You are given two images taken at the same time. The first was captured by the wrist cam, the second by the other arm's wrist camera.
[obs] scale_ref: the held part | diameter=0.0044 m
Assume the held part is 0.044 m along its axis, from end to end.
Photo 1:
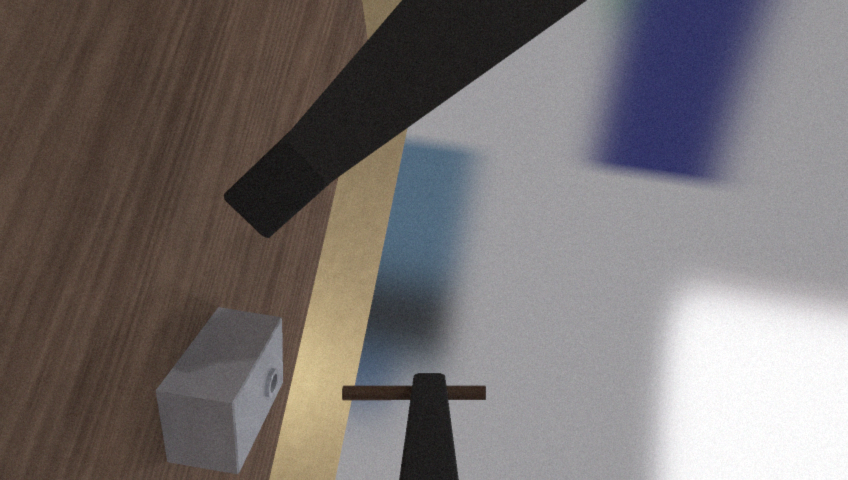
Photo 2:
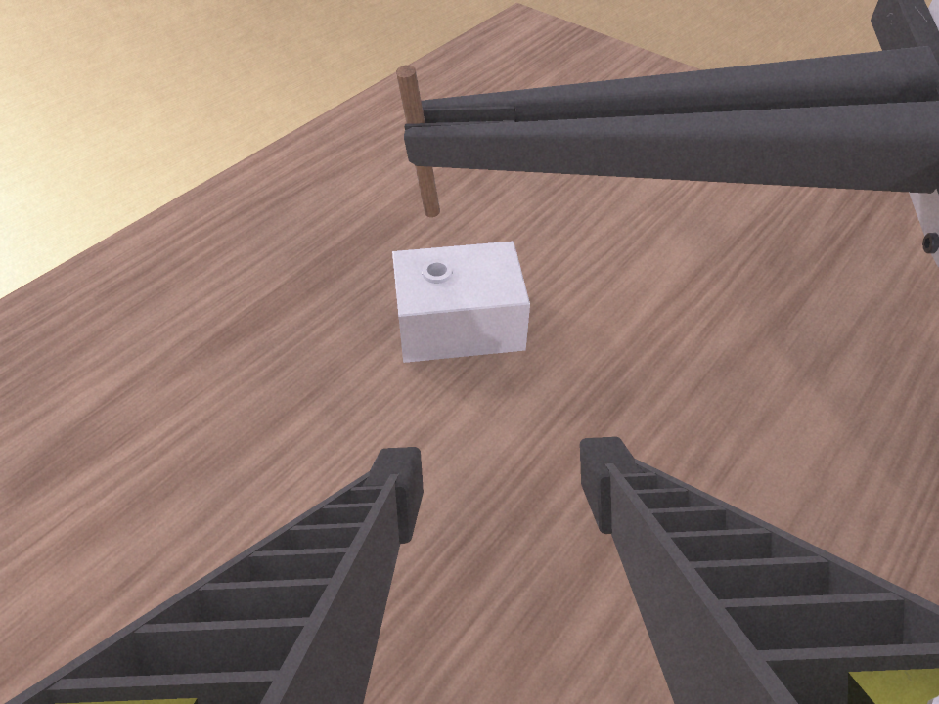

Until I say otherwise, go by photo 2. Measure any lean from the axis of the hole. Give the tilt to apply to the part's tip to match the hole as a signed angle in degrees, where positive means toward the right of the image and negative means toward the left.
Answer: -6°
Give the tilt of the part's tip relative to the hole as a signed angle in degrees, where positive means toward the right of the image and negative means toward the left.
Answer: +6°
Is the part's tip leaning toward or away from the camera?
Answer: It's leaning away from the camera.
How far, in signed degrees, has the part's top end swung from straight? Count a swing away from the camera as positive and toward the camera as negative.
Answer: -7°
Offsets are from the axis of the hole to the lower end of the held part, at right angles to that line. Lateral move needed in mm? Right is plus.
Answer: 0.6 mm
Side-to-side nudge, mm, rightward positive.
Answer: 0.6 mm
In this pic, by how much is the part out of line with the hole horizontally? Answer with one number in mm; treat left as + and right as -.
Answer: +0.6 mm
